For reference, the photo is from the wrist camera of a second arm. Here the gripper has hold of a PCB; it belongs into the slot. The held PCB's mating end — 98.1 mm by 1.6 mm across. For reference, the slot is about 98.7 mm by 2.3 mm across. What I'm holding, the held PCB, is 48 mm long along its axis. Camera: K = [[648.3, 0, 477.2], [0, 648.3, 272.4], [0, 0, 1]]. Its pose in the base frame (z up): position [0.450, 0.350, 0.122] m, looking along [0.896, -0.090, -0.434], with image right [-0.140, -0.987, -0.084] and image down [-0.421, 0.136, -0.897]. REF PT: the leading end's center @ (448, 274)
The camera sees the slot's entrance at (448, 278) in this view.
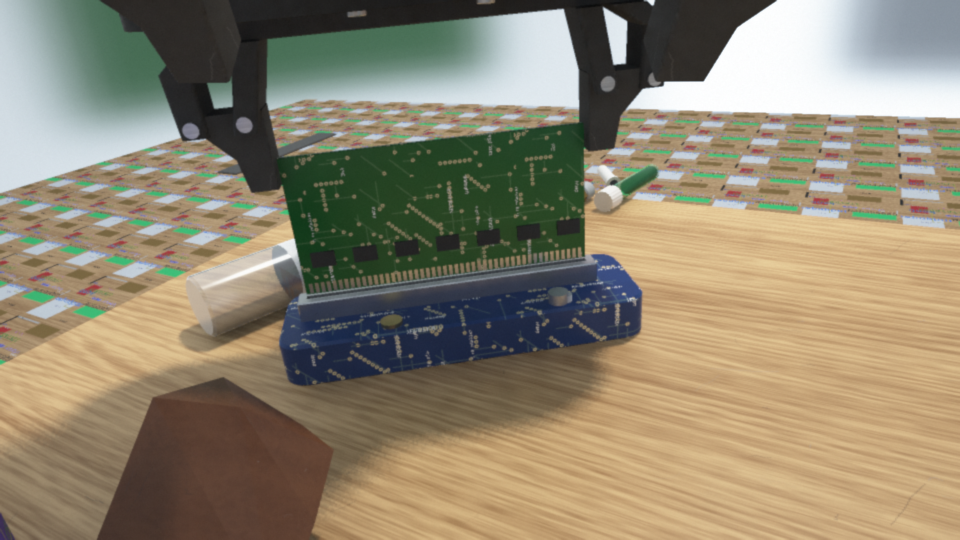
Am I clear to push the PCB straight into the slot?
Yes. It's lined up and straight, so slide it straight in.
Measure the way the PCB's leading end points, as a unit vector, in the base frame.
[0.00, 0.00, -1.00]
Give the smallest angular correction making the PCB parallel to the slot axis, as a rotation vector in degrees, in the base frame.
[0, 0, 0]
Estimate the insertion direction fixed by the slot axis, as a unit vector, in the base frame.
[0.00, 0.00, -1.00]
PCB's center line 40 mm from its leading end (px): (435, 163)
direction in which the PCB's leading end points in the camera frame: [0.08, 0.90, 0.43]
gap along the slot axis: 1.3 mm
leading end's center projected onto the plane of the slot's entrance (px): (448, 278)
